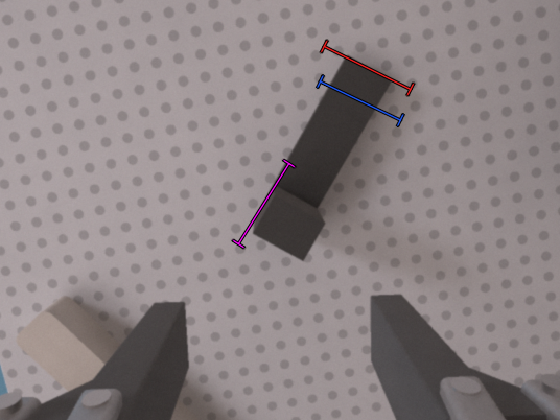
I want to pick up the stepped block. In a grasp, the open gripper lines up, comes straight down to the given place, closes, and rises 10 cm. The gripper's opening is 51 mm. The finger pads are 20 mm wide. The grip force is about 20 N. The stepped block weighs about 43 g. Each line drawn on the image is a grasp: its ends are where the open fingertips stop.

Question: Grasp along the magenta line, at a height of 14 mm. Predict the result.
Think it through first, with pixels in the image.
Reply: Open fingertips: [238, 243] and [289, 163]
Way in: clear.
The fingers overlap it by 31 mm from their tips.
Width at the pads: 20 mm
Once gripped, the pads press on it head-on.
Weight: about 43 g
Center of mass: [308, 176], 25 mm horizontally from the middle of where it's gripped
The pads can hold that.
Answer: It's held firmly, and lifts cleanly.
